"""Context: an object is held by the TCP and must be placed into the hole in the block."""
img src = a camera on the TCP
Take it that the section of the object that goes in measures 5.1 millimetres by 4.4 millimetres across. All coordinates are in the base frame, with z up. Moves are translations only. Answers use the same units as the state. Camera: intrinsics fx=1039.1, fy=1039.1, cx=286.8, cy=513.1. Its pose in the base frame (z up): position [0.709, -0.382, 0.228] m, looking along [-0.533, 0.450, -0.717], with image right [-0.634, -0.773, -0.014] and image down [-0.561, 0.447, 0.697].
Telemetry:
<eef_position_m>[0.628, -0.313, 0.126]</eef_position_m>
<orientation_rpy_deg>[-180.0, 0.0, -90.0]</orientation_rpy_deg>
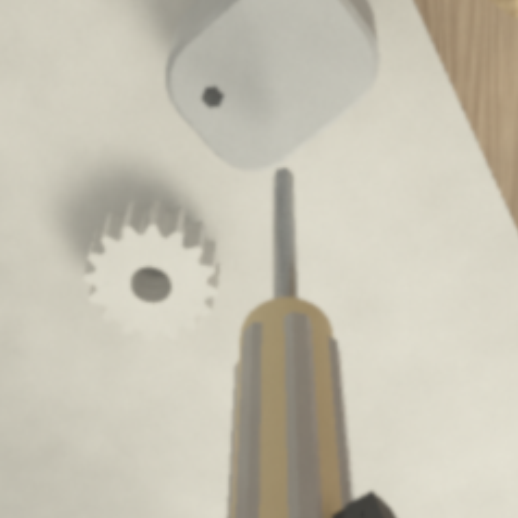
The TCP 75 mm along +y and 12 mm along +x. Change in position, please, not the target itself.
[0.012, 0.075, 0.000]
